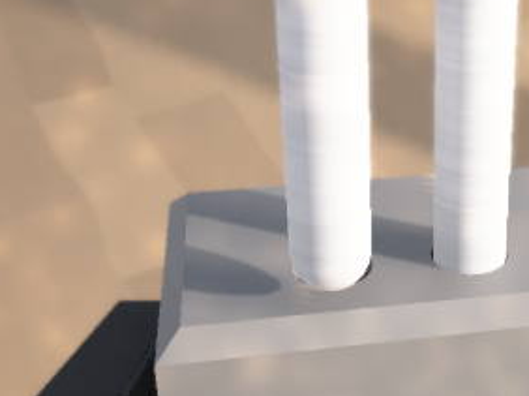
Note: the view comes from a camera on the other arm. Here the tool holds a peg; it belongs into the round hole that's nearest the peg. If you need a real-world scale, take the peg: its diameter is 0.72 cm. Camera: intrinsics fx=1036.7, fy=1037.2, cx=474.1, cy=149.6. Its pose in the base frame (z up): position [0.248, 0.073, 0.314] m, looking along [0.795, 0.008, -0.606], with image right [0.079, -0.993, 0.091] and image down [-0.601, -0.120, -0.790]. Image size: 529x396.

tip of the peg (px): x=331, y=284
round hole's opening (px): x=332, y=266
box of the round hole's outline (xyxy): [292, 246, 372, 288]
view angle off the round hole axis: 59°
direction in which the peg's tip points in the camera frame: [-0.03, 0.91, 0.42]
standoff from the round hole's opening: 2 mm
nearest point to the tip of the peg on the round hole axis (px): x=332, y=250
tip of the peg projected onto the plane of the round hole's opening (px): x=332, y=301
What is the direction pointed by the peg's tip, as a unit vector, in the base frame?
[-0.21, -0.08, -0.97]
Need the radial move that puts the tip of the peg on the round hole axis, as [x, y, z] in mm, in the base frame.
[5.8, 1.1, -1.4]
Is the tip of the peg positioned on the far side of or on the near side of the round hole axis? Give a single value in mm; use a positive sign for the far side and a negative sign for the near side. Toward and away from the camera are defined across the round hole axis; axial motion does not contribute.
-6
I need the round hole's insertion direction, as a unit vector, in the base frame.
[-0.21, -0.08, -0.97]
